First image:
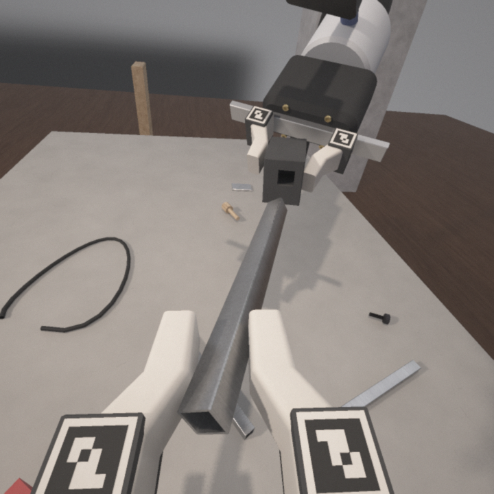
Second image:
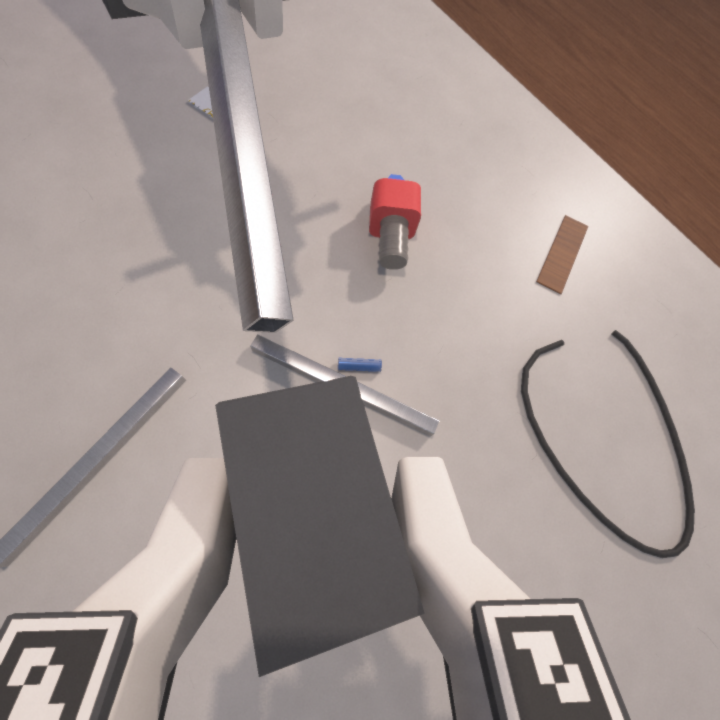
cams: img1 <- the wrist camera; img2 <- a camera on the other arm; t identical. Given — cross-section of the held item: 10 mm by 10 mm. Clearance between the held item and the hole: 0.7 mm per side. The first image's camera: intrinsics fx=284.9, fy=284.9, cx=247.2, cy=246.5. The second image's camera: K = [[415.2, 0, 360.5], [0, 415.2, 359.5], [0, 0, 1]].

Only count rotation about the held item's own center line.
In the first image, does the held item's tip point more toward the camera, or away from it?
away
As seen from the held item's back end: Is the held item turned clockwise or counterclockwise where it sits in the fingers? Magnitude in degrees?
28° counterclockwise
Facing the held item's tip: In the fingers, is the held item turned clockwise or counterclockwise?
clockwise
